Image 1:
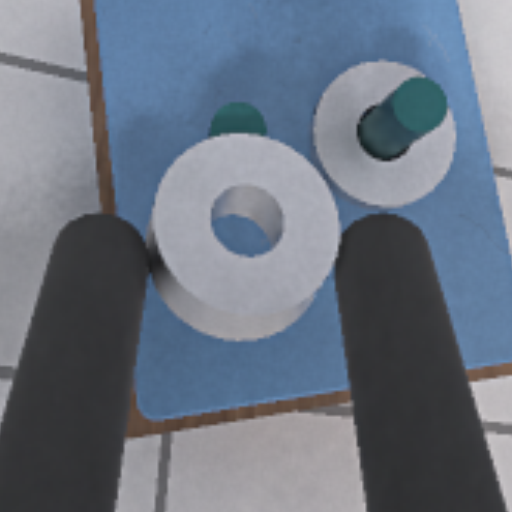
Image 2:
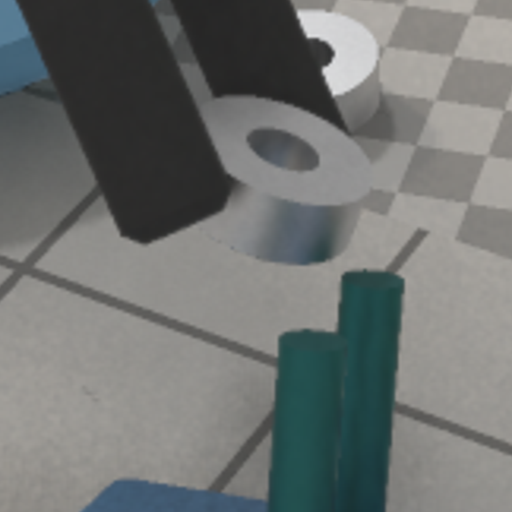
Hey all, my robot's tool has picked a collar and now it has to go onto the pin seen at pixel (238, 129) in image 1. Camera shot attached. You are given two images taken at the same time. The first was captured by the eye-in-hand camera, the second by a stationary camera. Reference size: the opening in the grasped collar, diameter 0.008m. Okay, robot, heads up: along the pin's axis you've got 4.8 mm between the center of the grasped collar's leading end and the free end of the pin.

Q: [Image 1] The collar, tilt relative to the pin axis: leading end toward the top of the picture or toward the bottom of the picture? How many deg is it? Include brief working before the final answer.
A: Leading end at x=235, y=249
10 mm back along its center line: x=251, y=211
If it were straight, that would be at x=240, y=245
The difference has a component of 34.2 px toward the top of the picture
At about 10.1 px/mm, that's 34.2 / 10.1 = 3.4 mm
Its back end leans asin(3.4 / 10) = 20° that way, so its leading end points toward the bottom of the picture
So: Down, 20 deg
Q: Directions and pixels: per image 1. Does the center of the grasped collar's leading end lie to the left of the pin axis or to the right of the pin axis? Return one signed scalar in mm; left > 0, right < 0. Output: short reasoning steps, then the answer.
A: Leading end at x=235, y=249, pin at x=238, y=129
Gap along the axis ≈ 4.8 mm
Pushed straight on, it lands at x=233, y=250
Its miss has a component of 5.0 px left
Scale that way ≈ 8.58 px/mm
Offset = 5.0 / 8.58 = 0.6 mm
So: 0.6
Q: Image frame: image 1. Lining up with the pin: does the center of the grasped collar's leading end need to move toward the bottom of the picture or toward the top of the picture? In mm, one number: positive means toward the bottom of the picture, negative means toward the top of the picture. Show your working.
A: Leading end at x=235, y=249, pin at x=238, y=129
Gap along the axis ≈ 4.8 mm
Pushed straight on, it lands at x=233, y=250
Its miss has a component of 120.9 px toward the bottom of the picture
Scale that way ≈ 8.89 px/mm
Offset = 120.9 / 8.89 = 13.6 mm
So: -13.6
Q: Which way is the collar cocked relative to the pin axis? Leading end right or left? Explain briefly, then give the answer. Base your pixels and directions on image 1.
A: Leading end at x=235, y=249
10 mm back along its center line: x=251, y=211
If it were straight, that would be at x=240, y=245
The difference has a component of 11.3 px right
At about 9.65 px/mm, that's 11.3 / 9.65 = 1.2 mm
Its back end leans asin(1.2 / 10) = 7° that way, so its leading end points left
So: Left
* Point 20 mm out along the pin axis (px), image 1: x=248, y=103
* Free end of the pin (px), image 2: x=372, y=278
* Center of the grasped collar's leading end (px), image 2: x=259, y=210
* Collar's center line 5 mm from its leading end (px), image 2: x=274, y=171
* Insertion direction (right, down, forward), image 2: [-0.09, 0.96, 0.27]
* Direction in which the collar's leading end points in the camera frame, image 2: [-0.37, 0.81, 0.46]
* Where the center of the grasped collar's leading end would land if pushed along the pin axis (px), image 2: x=256, y=254
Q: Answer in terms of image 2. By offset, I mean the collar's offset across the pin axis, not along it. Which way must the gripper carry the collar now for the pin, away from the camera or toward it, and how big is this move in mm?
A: Toward the camera, 5.9 mm.
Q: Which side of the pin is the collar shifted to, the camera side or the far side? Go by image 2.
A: The far side, 5.9 mm.
